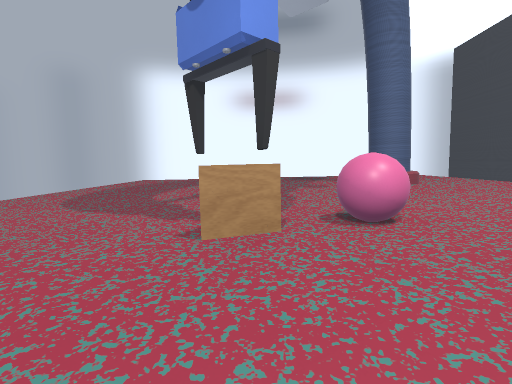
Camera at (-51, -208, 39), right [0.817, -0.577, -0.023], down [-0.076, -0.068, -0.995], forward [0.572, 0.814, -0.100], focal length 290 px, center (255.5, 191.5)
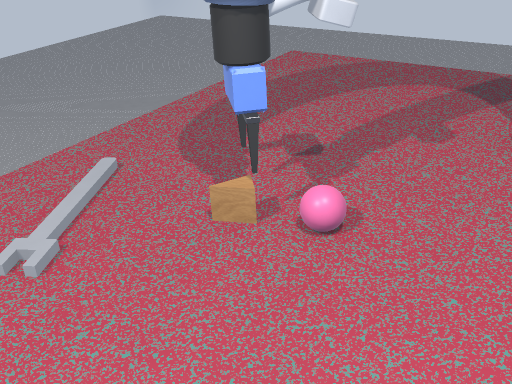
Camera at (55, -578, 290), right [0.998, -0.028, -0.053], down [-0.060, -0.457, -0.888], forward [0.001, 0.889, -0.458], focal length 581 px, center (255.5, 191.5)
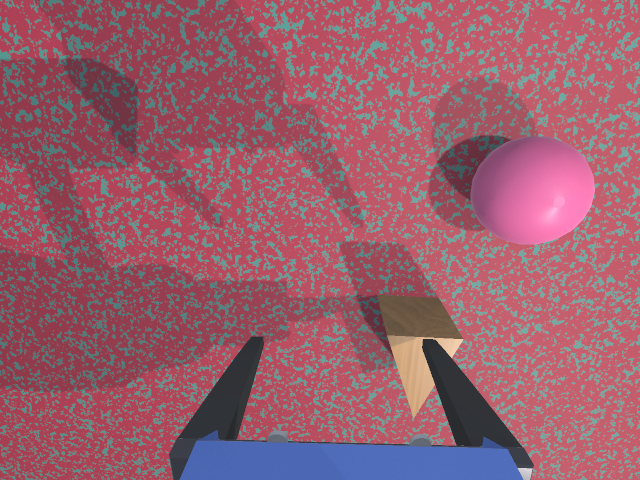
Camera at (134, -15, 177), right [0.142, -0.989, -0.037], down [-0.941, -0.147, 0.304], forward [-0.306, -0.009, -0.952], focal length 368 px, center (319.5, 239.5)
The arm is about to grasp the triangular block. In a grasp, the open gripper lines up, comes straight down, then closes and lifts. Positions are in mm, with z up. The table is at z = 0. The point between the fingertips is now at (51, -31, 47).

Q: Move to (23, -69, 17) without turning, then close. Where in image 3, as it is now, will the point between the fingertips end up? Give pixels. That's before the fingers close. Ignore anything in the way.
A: (406, 366)

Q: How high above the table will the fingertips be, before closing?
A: 17 mm

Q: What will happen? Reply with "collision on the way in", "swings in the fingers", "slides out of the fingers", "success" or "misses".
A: success

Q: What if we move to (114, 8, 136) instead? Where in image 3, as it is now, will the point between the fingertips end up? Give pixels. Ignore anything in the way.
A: (126, 261)

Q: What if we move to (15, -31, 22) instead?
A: (329, 374)
